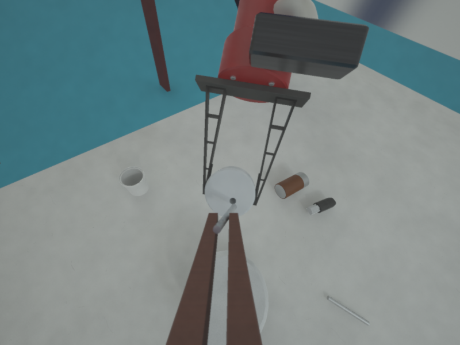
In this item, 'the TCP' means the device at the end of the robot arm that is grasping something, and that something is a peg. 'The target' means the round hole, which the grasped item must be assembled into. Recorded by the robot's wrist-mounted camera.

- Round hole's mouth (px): (232, 201)
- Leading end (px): (234, 206)
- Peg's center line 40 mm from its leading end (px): (220, 224)
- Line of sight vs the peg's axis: 19.9°
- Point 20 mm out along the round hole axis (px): (230, 208)
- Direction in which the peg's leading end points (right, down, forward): [0.23, -0.07, 0.97]
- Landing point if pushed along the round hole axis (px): (234, 203)
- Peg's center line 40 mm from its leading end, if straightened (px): (228, 226)
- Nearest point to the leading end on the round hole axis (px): (231, 203)
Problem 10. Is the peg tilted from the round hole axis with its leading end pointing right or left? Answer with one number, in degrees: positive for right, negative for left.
7.2
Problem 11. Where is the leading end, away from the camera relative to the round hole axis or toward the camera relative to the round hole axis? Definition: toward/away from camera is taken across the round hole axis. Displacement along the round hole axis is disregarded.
Away
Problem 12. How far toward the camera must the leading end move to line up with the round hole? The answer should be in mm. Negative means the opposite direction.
1.9
